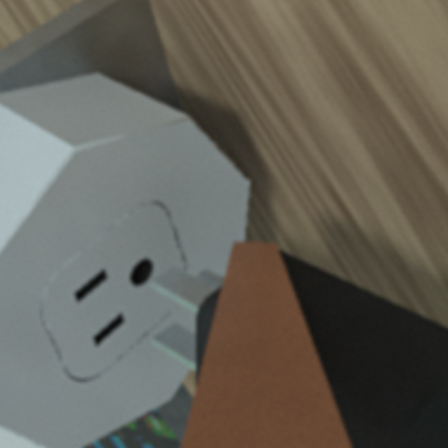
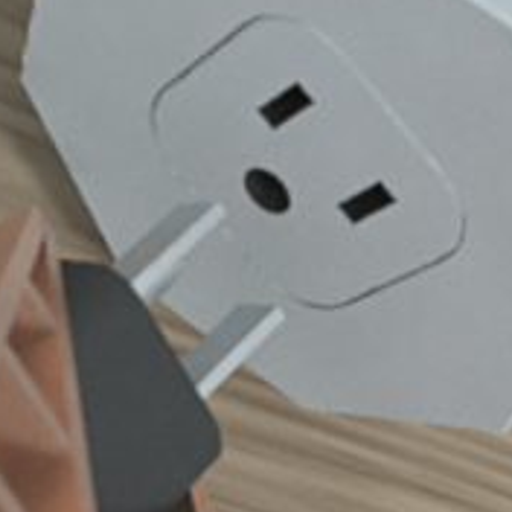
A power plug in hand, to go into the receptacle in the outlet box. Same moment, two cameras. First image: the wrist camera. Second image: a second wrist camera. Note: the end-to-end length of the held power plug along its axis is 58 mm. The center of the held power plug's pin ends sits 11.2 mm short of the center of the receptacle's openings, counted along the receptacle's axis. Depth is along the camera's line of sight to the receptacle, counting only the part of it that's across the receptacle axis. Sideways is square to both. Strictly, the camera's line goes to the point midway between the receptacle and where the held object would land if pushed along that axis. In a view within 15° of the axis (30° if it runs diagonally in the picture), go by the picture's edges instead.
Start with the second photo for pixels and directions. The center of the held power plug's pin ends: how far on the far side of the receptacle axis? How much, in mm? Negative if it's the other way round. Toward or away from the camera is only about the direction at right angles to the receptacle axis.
6.8
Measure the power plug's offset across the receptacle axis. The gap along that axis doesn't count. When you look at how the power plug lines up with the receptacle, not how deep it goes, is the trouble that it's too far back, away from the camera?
Yes
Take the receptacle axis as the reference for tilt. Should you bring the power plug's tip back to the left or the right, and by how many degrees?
The left, 1.6°
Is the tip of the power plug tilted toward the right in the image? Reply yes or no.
yes
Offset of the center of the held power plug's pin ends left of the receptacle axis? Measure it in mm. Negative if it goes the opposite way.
0.8
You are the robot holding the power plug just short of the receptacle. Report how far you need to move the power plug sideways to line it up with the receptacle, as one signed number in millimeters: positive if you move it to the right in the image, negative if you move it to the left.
+0.8 mm
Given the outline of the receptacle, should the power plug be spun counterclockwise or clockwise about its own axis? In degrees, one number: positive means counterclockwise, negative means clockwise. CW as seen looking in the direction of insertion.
17.7
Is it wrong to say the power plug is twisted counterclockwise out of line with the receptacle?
Yes
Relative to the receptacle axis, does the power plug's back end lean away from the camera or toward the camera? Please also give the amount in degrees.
away, 4.8°
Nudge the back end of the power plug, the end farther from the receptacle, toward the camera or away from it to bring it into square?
Toward the camera
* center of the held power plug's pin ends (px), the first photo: (180, 292)
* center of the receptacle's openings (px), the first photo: (119, 291)
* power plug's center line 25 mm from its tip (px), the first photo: (280, 348)
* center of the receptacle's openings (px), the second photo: (297, 172)
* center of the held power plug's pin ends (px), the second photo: (202, 258)
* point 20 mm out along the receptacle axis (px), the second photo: (182, 289)
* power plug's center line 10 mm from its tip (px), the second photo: (139, 318)
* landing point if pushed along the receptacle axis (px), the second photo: (263, 195)
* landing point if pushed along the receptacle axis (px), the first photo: (144, 268)
